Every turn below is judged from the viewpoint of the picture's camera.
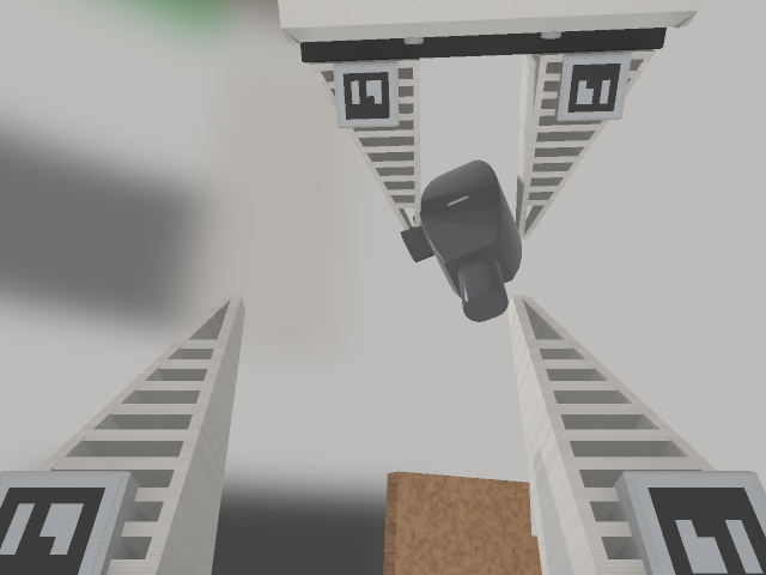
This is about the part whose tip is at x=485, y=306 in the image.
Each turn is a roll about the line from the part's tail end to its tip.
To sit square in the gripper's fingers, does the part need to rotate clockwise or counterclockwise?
Clockwise
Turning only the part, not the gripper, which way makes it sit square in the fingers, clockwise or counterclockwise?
Clockwise
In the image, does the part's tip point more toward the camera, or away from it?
Toward
